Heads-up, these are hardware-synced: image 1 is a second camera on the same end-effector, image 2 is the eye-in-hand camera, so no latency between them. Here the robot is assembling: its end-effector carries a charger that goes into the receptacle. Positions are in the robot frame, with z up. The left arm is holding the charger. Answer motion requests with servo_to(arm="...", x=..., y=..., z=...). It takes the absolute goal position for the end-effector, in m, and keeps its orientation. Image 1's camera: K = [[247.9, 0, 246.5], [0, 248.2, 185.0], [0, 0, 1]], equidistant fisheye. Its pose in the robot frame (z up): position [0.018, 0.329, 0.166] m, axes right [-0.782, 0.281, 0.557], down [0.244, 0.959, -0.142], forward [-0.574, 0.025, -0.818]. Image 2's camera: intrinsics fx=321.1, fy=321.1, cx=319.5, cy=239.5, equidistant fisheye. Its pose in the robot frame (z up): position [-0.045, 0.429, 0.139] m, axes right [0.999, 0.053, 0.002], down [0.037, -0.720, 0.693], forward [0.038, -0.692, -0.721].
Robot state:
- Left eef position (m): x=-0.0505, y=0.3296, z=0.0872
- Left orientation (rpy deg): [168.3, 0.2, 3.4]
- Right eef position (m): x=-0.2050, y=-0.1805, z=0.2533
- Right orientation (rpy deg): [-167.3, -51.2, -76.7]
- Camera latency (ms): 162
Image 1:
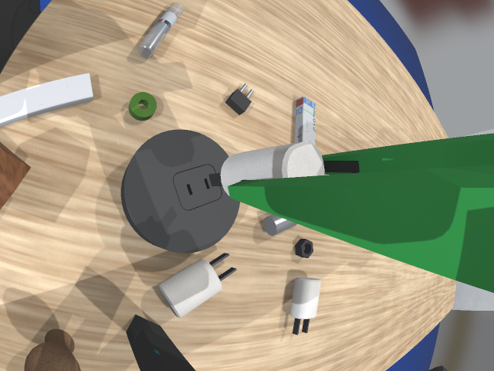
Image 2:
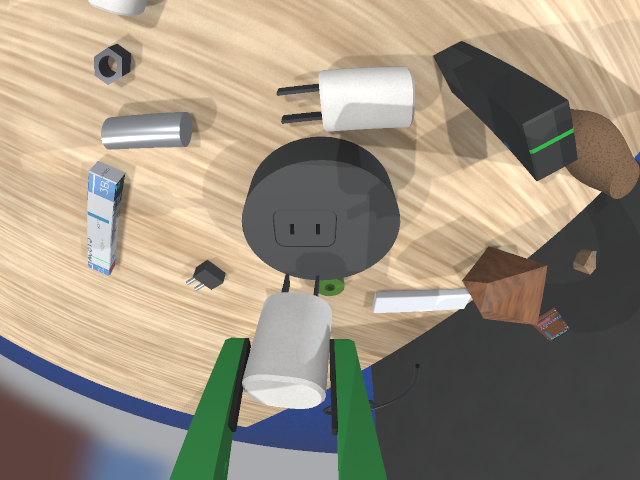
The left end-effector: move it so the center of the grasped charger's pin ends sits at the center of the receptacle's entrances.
servo_to(arm="left", x=-0.0506, y=0.3305, z=0.0564)
